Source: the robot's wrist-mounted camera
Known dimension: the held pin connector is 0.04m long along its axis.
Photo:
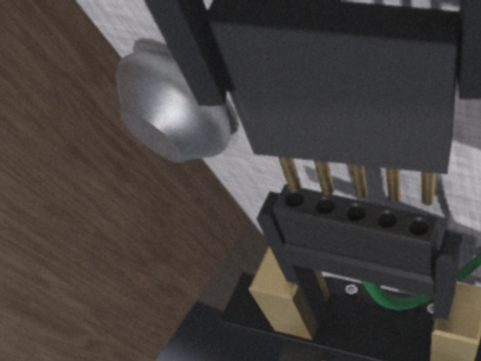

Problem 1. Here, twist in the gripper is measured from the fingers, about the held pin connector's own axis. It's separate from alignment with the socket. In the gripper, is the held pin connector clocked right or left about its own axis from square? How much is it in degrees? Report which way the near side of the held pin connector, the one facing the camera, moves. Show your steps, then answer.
Across its leading end, its midline runs from (288, 185) to (434, 201)
Square in the fingers, that would run from (287, 194) to (434, 192)
So it's rolled about 9° left
=> left, 9°
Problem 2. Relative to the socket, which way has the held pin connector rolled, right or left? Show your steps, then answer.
Across its leading end, its midline runs from (288, 185) to (434, 201)
Matched to the socket, that would run from (291, 178) to (432, 208)
So it's rolled about 7° right
=> right
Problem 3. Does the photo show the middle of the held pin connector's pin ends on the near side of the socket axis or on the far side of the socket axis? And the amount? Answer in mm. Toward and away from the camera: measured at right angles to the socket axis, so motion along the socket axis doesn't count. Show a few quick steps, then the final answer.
Leading end at (361, 193), socket at (355, 212)
Gap along the axis ≈ 4.6 mm
Pushed straight in, it lands at (363, 206)
Its miss has a component of 5.1 px to the far side
Scale that way ≈ 3.28 px/mm
Offset = 5.1 / 3.28 = 1.6 mm
=> far side, 1.6 mm
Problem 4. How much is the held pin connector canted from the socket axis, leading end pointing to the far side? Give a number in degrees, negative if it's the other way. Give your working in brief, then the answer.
Leading end at (361, 193)
30 mm back along its center line: (342, 75)
If it were straight, that would be at (342, 78)
The difference has a component of 2.9 px to the far side
At about 3.88 px/mm, that's 2.9 / 3.88 = 0.7 mm
Its back end leans asin(0.7 / 30) = 1° that way, so its leading end points to the near side
=> -1
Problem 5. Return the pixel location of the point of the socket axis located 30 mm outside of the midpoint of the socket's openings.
(336, 107)
